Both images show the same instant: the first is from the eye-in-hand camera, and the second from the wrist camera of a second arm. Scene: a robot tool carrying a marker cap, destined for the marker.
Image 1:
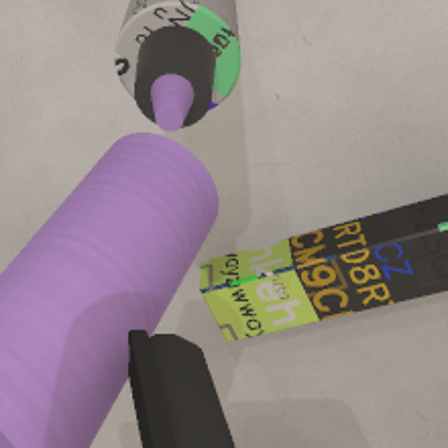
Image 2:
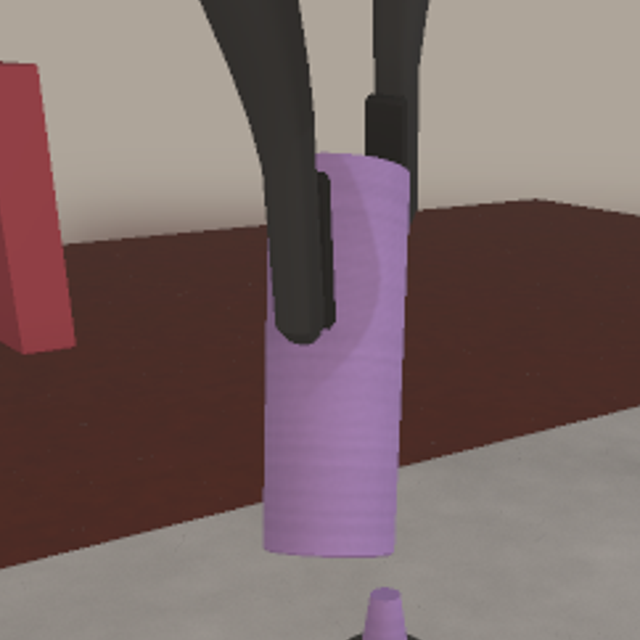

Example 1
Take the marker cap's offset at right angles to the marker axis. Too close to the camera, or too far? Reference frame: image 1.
Too far.
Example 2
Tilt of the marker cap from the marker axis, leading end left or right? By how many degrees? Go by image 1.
right, 18 degrees
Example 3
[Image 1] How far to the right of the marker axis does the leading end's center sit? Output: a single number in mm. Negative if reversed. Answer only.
-0.2
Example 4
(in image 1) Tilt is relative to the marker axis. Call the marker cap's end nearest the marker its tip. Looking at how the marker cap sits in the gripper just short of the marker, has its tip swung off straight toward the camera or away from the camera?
Its tip has swung 7° toward the camera.
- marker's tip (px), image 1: (169, 119)
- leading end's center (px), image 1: (160, 185)
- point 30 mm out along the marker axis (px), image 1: (152, 264)
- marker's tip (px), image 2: (385, 594)
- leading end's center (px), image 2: (328, 551)
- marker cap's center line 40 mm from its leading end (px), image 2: (338, 201)
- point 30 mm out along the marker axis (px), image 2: (389, 343)
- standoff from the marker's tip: 4.1 mm
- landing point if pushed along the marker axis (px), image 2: (329, 581)
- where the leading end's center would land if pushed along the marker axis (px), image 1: (161, 169)
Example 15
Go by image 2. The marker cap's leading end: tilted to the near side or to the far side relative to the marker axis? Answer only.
near side
